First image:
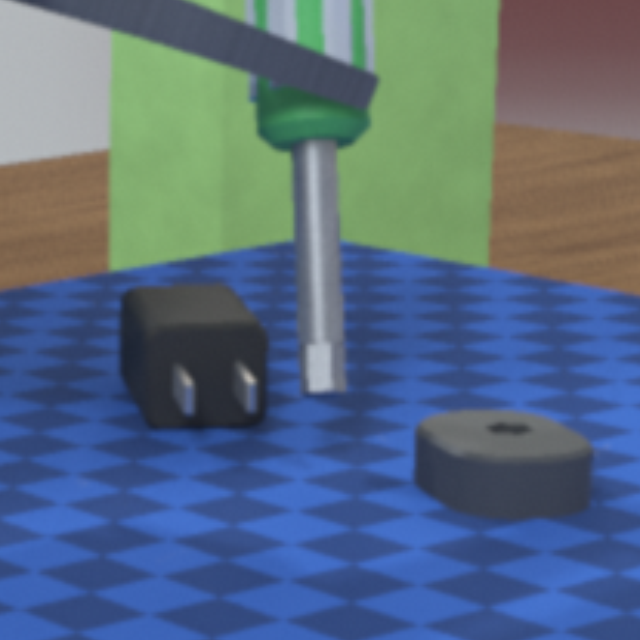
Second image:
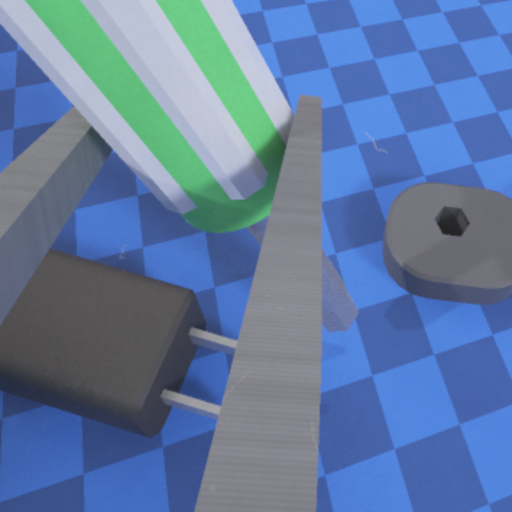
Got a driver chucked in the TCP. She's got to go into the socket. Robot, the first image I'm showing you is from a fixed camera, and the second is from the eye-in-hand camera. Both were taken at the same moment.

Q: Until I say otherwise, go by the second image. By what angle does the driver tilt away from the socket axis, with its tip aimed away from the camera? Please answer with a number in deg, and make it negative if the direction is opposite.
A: 0

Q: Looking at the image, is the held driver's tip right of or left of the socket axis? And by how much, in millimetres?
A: Left, 20.1 mm

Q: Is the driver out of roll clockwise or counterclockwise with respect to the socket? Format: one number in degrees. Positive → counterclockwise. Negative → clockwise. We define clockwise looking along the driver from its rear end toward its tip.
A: 3

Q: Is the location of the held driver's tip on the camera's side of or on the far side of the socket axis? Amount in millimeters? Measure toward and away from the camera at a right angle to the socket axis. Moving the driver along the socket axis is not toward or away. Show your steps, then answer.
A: The second image: tip at (340, 315), socket at (452, 221)
The first image: tip at (323, 395), socket at (509, 428)
Let g be the gap along the axis, d the offset away from the second image's camera, and s the offset to the right in the second image
s ≈ -20.1 mm
In the second image it looks -28.5 mm out along the axis: 0.49 g + 0.87 d + 0.11 s = -28.5
In the first image it looks 5.4 mm out along the axis: 0.97 g + 0.06 d - 0.24 s = 5.4
Solving: g = 2.6 mm, d = -31.7 mm
Answer: Camera's side, 31.7 mm

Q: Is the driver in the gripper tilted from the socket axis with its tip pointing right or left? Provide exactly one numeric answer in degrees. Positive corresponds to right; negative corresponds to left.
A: 21
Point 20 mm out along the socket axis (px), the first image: (513, 327)
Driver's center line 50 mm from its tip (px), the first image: (313, 150)
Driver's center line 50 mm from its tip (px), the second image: (250, 187)
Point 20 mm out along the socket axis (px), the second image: (467, 181)
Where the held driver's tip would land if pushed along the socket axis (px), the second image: (340, 319)
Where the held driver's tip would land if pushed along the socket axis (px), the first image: (322, 408)
